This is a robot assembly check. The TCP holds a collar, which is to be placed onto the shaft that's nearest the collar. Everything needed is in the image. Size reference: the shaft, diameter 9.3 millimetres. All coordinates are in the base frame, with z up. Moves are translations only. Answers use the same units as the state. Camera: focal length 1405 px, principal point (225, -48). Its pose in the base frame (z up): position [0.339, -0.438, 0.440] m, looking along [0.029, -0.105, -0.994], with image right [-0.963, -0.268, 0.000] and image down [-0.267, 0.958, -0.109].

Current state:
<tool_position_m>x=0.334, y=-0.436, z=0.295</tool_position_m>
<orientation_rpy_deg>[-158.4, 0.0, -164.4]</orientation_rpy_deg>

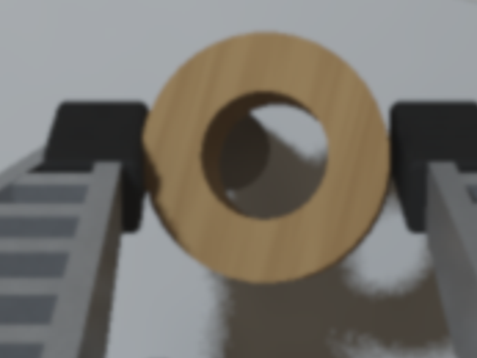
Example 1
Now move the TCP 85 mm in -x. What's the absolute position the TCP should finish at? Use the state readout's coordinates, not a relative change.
x=0.249, y=-0.436, z=0.295
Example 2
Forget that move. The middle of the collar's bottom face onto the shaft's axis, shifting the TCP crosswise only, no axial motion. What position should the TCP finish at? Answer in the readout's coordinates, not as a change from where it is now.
x=0.339, y=-0.436, z=0.295
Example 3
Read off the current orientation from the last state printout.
[-158.4, 0.0, -164.4]
